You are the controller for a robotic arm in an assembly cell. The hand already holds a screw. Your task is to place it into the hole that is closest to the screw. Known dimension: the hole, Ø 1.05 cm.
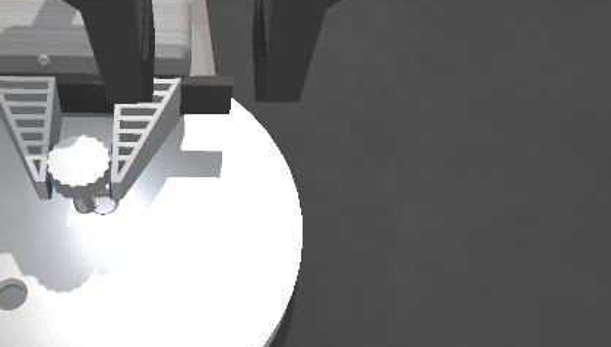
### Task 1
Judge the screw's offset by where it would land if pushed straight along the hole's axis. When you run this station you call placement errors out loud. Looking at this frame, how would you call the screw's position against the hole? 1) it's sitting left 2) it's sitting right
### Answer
1
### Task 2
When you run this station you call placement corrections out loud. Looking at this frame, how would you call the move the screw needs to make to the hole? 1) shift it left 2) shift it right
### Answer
2
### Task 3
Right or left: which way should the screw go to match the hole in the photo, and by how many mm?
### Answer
Right, 7.5 mm
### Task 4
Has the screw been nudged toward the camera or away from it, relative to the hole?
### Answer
Toward it
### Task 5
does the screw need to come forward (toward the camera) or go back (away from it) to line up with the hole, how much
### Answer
back, 5.8 mm
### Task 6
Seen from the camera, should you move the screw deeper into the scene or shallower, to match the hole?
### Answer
Deeper
